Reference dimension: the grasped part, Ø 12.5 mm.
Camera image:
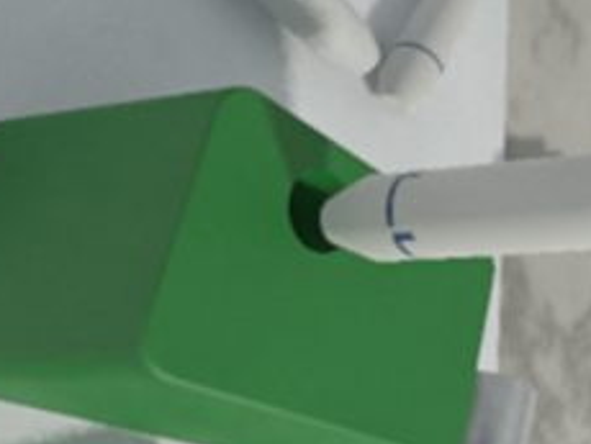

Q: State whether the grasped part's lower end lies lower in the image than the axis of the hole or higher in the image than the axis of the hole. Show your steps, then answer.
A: Tip at [339, 220], hole at [321, 211]
Gap along the axis ≈ 4.9 mm
Pushed straight in, it lands at [313, 222]
Its miss has a component of 10.8 px down in the image
Scale that way ≈ 6.72 px/mm
Offset = 10.8 / 6.72 = 1.6 mm
=> Lower
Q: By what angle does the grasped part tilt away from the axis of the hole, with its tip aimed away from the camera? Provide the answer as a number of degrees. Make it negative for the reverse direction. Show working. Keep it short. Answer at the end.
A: If it were straight, the grasped part would be seen about 47° from end-on
It's seen about 46° from end-on
Its rear end leans 47 - 46 = 1° closer to the camera, so its tip points farther from the camera
=> 1
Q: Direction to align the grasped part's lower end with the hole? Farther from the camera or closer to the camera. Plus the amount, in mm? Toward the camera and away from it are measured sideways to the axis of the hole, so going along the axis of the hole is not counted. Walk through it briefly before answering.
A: Tip at [339, 220], hole at [321, 211]
Gap along the axis ≈ 4.9 mm
Pushed straight in, it lands at [313, 222]
Its miss has a component of 10.0 px closer to the camera
Scale that way ≈ 5.12 px/mm
Offset = 10.0 / 5.12 = 2.0 mm
=> Farther, 2.0 mm
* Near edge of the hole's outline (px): [288, 213]
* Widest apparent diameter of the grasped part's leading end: 47 px
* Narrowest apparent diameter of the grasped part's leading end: 35 px
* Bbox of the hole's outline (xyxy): [287, 168, 353, 253]
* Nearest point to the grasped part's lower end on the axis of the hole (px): [348, 209]
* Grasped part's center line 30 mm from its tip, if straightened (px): [515, 207]
